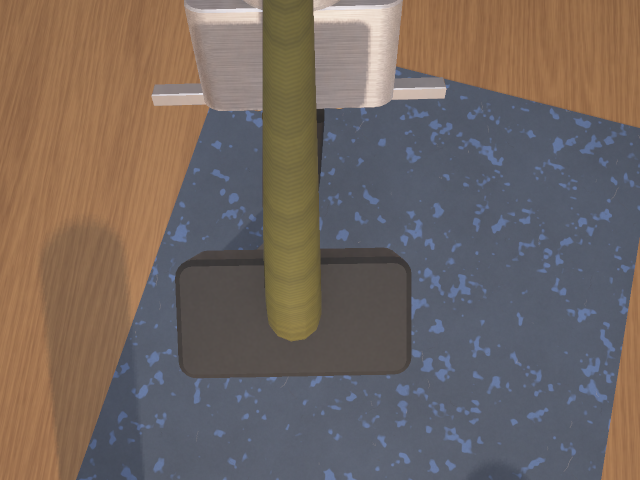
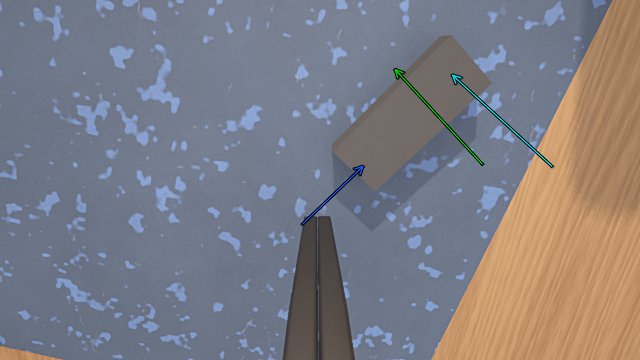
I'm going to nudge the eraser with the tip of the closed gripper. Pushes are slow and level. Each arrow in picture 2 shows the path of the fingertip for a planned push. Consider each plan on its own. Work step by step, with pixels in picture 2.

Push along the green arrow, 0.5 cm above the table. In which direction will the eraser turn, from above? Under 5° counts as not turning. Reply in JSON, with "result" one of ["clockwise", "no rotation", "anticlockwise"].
Center of mass: [406, 115]
Path: [482, 164] to [395, 69]
Looking along the push, its line passes 0.8 cm right of the center of mass.
Pushing on the right turns it counterclockwise.
Answer: {"result": "anticlockwise"}

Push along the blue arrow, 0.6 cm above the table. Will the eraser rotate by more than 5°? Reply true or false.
Center of mass: [406, 115]
Path: [302, 224] to [362, 166]
Looking along the push, its line passes 0.3 cm right of the center of mass.
That leaves almost no lever to turn it.
Answer: false
